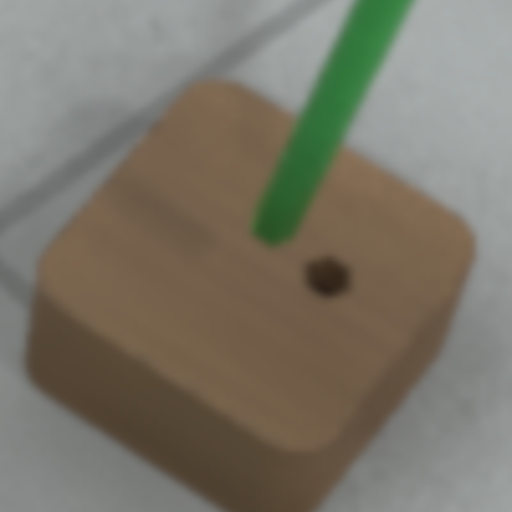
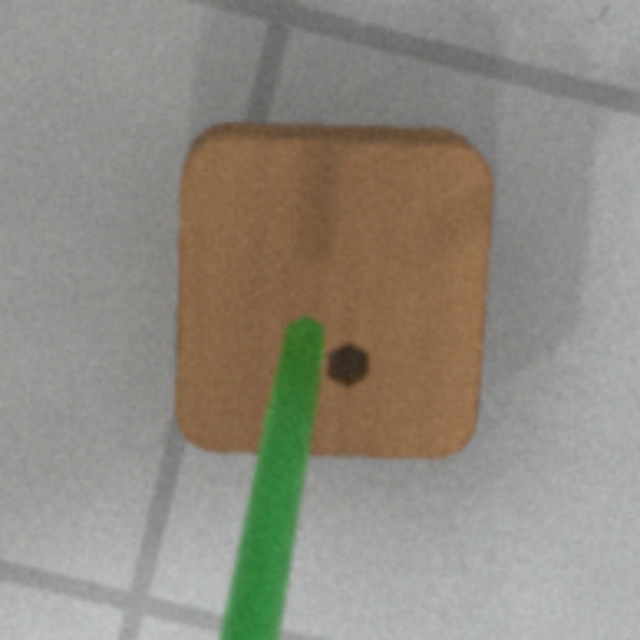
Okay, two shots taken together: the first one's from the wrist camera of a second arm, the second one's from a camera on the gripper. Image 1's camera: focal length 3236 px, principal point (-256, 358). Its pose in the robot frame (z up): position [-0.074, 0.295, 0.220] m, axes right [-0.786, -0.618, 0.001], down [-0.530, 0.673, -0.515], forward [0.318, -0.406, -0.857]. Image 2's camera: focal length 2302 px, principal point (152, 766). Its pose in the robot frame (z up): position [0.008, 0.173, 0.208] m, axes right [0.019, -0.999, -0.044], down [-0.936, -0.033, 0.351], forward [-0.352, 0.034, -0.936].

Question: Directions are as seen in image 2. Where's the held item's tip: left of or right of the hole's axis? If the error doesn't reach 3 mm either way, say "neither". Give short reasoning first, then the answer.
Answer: Tip at (305, 335), hole at (348, 365)
Gap along the axis ≈ 7.9 mm
Pushed straight in, it lands at (303, 319)
Its miss has a component of 45.8 px left
Scale that way ≈ 11.92 px/mm
Offset = 45.8 / 11.92 = 3.8 mm
Final answer: left
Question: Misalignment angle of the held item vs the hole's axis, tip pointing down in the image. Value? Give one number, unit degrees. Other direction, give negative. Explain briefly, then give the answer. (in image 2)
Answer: Tip at (305, 335)
50 mm back along its center line: (260, 582)
If it were straight, that would be at (320, 481)
The difference has a component of 104.0 px down in the image
At about 15.96 px/mm, that's 104.0 / 15.96 = 6.5 mm
Its tail end leans asin(6.5 / 50) = 7° that way, so its tip points up in the image
Final answer: -7
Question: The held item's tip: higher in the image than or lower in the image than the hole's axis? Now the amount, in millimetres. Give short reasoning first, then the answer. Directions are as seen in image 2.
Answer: Tip at (305, 335), hole at (348, 365)
Gap along the axis ≈ 7.9 mm
Pushed straight in, it lands at (303, 319)
Its miss has a component of 45.7 px up in the image
Scale that way ≈ 11.91 px/mm
Offset = 45.7 / 11.91 = 3.8 mm
Final answer: 3.8 mm higher
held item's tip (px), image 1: (272, 228)
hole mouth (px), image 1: (327, 277)
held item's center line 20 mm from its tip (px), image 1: (334, 100)
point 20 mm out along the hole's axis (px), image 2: (357, 414)
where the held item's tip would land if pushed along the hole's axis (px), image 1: (257, 285)
